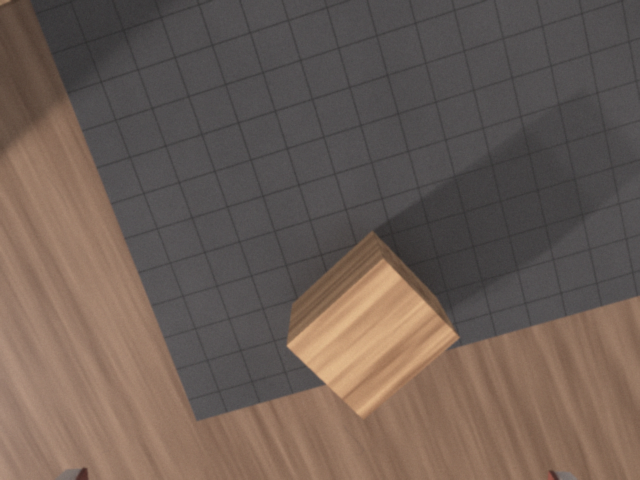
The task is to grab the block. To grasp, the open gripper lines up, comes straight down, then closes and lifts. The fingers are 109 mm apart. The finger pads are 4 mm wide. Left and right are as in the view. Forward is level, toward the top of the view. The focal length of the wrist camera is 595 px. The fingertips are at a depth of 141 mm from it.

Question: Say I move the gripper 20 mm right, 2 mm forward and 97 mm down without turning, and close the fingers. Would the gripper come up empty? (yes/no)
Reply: no
